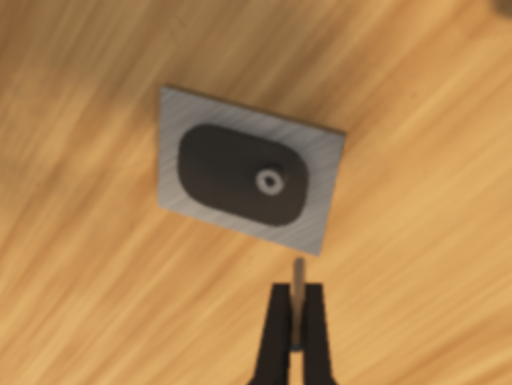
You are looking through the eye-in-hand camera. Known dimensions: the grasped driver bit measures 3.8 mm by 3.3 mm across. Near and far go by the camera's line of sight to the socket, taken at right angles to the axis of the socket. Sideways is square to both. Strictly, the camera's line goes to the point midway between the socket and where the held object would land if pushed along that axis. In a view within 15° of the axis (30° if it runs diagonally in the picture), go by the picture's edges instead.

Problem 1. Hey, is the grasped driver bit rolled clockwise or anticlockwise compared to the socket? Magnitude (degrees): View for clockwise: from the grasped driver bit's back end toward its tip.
Can't tell exactly from this view: probably between 3 deg anticlockwise and 52 deg anticlockwise. I'd look again from closer, or from another side.
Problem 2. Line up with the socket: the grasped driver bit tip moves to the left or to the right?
left
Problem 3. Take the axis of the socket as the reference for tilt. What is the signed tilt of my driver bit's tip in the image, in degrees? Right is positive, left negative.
-15°
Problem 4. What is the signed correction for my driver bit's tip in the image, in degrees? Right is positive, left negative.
15°
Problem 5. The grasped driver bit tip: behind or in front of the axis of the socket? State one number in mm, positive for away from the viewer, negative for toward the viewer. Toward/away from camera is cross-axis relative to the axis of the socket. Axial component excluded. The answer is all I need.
4
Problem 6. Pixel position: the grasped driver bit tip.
(300,260)
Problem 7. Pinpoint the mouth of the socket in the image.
(269,182)
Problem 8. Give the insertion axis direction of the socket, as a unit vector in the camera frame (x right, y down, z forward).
[0.27, -0.44, 0.86]
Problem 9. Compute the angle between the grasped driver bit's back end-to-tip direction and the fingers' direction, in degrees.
0 deg
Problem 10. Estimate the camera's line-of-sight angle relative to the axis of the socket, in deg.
35 deg
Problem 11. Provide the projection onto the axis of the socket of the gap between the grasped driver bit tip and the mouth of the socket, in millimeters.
19 mm
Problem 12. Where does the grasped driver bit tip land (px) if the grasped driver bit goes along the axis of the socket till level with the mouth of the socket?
(317,224)
